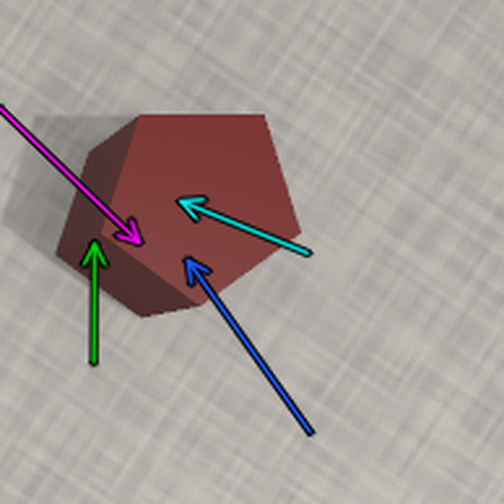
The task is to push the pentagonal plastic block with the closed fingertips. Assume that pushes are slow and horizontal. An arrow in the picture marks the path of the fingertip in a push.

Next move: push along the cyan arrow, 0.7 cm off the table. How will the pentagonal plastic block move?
It slides, and turns counterclockwise by about 10° (seen from above).
